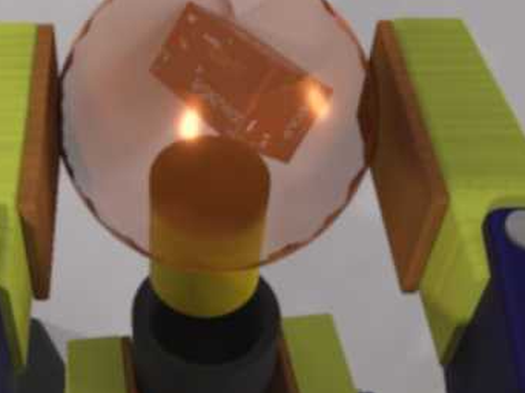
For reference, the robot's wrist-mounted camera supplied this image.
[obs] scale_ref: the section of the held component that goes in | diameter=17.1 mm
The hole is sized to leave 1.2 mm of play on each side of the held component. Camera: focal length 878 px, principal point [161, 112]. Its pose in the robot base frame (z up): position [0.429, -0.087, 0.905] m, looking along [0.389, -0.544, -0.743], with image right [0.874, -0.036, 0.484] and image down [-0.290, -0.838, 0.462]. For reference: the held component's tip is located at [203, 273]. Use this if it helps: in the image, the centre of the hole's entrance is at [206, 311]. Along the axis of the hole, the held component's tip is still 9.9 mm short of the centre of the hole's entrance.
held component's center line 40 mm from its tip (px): [216, 78]
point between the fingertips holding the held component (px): [212, 70]
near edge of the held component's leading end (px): [200, 316]
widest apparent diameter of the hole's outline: 118 px
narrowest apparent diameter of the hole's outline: 99 px
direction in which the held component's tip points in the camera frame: [-0.01, 0.74, 0.67]
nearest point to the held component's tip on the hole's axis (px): [208, 274]
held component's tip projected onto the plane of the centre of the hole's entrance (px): [201, 310]
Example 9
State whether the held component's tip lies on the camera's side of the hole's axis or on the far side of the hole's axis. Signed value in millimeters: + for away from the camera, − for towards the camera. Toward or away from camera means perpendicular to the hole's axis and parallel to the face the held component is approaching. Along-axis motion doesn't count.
0.1
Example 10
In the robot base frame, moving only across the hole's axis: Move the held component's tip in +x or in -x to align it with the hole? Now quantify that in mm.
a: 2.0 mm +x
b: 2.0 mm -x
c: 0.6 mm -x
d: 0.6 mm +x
d
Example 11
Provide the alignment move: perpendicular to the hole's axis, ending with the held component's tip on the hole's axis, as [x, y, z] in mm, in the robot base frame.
[0.6, -0.1, 0.6]
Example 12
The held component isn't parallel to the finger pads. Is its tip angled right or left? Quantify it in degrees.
0 degrees
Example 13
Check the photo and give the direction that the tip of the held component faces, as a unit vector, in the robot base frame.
[0.04, -0.99, -0.16]
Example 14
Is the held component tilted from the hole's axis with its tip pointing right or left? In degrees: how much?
0 degrees
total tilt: 0 degrees
